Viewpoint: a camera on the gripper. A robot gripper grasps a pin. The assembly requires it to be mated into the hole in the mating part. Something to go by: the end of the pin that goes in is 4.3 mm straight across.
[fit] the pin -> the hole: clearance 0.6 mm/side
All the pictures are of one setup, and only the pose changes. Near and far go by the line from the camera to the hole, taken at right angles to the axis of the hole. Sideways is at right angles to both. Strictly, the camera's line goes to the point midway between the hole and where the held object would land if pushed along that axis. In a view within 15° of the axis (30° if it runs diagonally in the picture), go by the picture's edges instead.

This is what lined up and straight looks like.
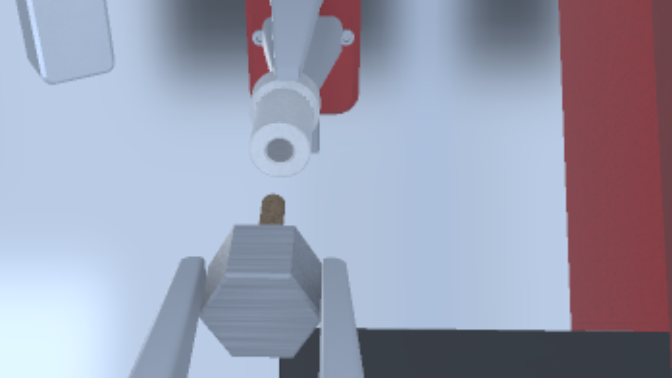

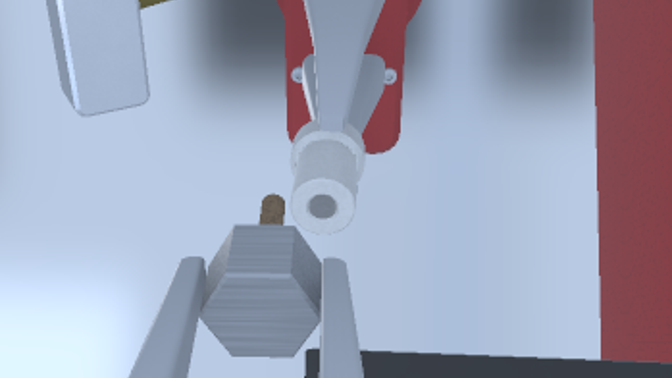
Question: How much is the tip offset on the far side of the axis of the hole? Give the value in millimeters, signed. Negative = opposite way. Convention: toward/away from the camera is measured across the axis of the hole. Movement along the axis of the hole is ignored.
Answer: -3.5
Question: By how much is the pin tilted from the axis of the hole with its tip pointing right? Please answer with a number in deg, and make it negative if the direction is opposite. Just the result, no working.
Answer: -2
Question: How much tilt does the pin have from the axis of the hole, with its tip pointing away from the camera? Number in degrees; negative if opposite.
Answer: -1
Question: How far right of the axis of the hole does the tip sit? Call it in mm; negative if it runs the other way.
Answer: -9.2
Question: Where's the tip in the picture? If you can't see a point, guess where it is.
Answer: [273, 204]

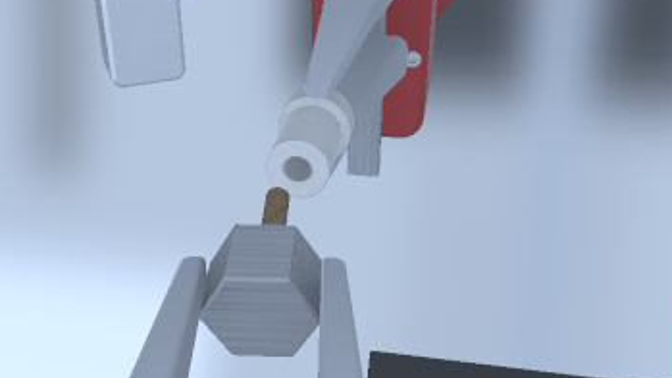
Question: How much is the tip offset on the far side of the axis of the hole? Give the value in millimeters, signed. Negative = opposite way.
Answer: -0.5
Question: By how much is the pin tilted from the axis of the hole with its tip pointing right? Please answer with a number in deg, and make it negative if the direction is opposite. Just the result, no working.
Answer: -9
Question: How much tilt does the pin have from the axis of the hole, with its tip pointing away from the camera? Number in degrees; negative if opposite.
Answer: -2
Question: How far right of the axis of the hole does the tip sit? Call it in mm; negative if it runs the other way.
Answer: -1.4
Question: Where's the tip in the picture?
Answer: [277, 196]

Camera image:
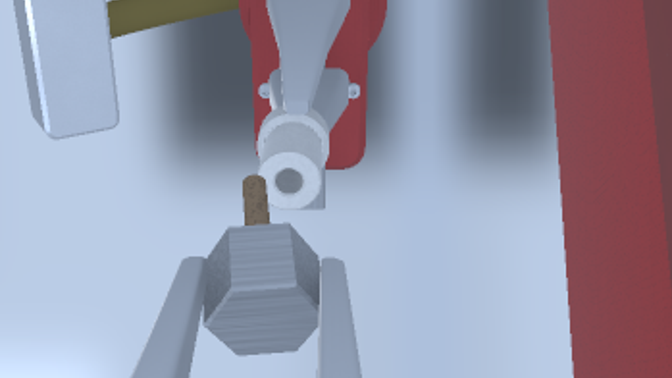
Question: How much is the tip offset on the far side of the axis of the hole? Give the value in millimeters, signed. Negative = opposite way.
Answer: -4.7
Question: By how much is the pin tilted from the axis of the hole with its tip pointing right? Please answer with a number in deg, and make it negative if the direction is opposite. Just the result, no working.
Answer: -10
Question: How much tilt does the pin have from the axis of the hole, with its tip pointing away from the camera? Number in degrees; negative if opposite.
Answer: -16
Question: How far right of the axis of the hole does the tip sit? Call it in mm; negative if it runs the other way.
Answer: -6.5
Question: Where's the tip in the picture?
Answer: [254, 183]

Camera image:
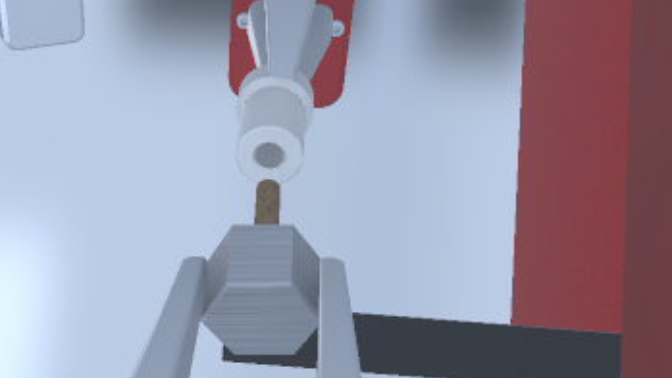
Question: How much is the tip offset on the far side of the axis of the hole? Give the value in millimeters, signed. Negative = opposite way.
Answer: +3.1
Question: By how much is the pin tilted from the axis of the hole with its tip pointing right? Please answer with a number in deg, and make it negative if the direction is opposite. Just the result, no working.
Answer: -2
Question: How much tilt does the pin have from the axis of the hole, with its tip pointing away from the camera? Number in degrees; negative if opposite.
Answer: -6
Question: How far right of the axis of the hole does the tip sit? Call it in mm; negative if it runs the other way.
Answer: +0.5
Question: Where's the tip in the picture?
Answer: [268, 188]

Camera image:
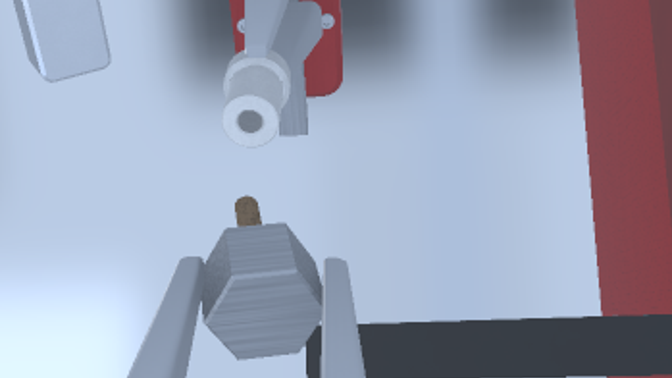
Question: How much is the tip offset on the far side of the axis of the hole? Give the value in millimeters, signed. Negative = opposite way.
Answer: -0.6
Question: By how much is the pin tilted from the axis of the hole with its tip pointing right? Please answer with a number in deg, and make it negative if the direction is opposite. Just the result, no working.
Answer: -11
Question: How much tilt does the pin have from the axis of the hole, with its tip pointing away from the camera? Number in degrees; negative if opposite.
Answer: +3
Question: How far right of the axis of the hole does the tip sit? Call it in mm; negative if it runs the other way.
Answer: +2.2
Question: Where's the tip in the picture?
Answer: [246, 206]

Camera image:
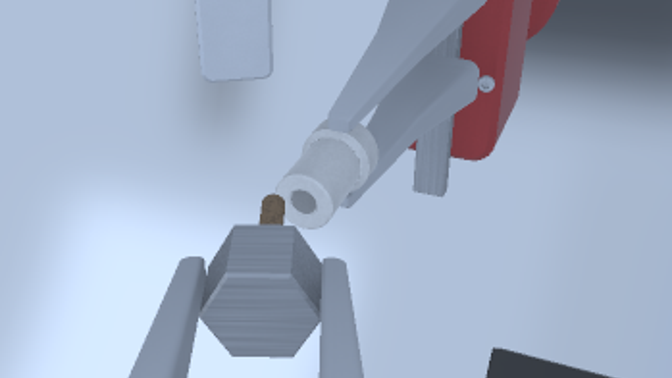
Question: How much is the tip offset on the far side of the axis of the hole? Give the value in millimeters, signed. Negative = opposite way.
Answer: -6.2
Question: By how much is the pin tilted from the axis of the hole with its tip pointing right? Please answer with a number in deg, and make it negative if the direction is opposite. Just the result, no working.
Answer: -18
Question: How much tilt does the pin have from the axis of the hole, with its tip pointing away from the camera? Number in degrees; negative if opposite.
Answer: +12
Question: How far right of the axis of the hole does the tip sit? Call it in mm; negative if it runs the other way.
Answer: -4.2
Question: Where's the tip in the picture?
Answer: [273, 204]

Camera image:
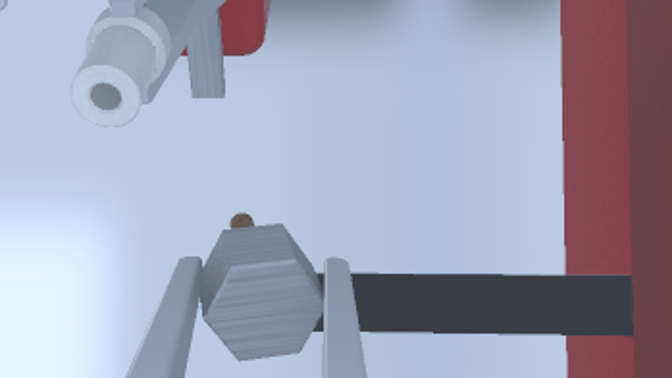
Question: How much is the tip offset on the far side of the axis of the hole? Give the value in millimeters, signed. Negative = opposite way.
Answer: +12.8
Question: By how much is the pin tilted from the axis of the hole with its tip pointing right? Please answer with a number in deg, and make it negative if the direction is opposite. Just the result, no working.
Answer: -8
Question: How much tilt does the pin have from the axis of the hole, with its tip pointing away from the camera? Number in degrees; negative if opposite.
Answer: +16
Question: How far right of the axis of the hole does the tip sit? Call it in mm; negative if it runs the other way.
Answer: +29.7
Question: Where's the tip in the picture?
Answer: [241, 223]
